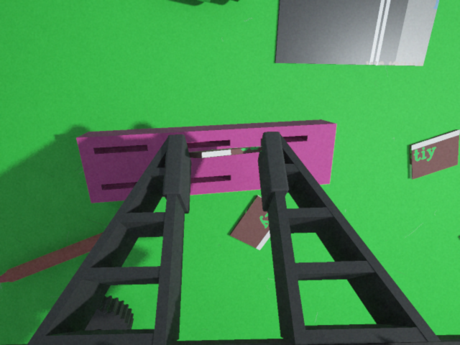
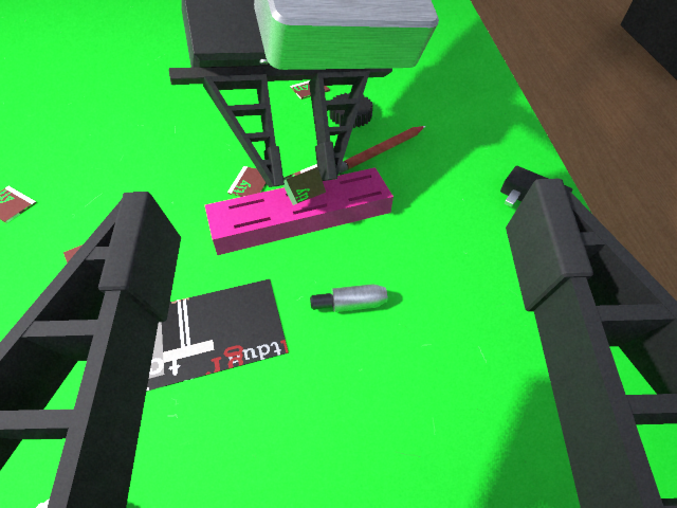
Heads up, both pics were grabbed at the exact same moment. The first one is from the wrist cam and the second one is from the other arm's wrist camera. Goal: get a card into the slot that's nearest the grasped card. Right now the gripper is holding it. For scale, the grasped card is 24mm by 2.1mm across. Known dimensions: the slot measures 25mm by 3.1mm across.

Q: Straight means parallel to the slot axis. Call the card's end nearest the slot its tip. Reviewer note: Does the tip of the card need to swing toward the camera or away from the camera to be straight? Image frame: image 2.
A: The tip needs to swing 17° toward the camera.
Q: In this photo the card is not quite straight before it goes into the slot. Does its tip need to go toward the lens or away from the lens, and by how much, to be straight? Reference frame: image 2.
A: Toward the lens, 17°
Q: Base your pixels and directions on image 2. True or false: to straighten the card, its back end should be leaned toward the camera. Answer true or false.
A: false
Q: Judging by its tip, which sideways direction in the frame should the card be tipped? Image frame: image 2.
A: Left
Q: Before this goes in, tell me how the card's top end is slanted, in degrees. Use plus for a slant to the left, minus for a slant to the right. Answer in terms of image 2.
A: +10°
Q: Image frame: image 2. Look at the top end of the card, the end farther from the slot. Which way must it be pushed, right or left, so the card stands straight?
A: Right
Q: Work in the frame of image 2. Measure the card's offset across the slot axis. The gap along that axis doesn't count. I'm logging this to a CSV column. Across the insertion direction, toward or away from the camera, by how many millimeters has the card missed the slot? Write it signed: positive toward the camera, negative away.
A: -1.8
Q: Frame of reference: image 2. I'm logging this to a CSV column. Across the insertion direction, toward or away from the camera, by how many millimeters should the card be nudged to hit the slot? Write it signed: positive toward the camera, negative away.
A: 1.8
